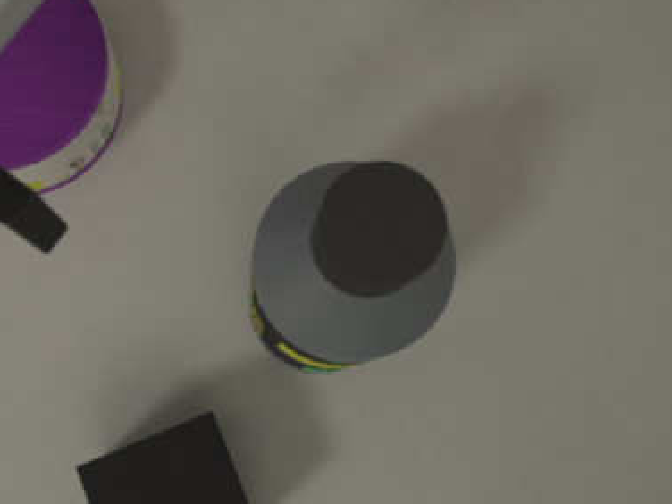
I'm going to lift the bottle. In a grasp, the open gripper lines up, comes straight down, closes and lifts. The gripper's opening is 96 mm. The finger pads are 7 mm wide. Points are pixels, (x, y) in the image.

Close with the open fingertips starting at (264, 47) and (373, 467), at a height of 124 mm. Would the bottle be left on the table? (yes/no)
yes
